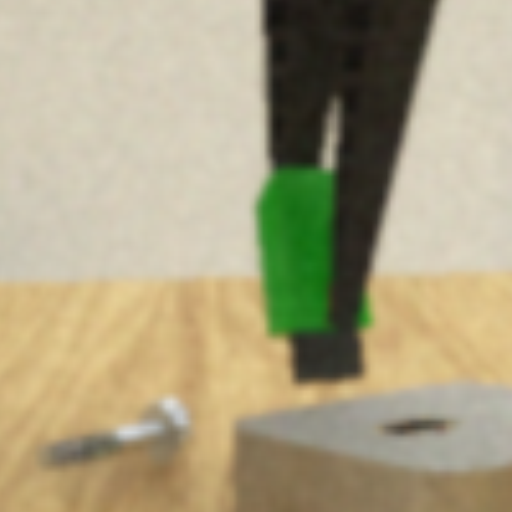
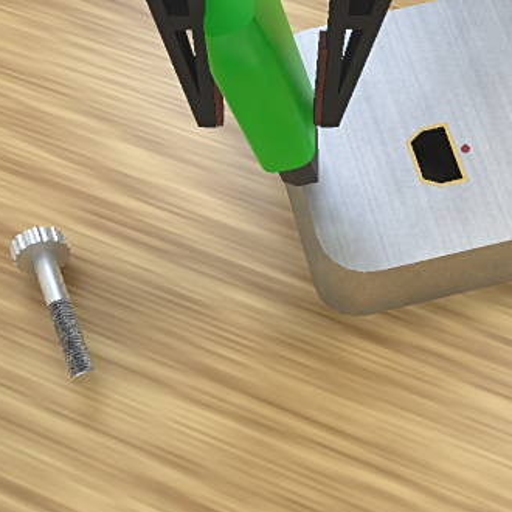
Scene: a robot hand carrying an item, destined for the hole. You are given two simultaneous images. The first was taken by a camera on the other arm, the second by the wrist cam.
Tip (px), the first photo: [326, 381]
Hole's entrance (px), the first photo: [415, 426]
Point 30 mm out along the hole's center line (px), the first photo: [413, 265]
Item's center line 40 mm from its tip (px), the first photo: [305, 185]
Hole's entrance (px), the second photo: [435, 156]
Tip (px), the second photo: [300, 160]
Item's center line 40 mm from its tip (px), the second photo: [234, 9]
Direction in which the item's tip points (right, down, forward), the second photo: [0.34, 0.29, 0.90]
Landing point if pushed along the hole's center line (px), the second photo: [300, 171]
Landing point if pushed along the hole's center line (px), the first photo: [326, 402]
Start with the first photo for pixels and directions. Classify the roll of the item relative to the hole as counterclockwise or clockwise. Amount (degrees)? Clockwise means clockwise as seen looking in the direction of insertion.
Clockwise, 14°
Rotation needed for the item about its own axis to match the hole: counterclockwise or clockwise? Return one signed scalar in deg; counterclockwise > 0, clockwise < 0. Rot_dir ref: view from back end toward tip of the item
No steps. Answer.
14
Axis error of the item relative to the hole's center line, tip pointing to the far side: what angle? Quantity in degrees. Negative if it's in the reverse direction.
-16
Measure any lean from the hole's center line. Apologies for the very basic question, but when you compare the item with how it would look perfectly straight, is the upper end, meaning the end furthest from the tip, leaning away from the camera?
Yes
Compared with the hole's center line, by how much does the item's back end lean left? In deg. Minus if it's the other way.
6
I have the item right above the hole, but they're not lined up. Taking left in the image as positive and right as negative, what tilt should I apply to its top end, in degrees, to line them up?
-6°
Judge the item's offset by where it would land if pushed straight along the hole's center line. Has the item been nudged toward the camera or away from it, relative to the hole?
Away from it
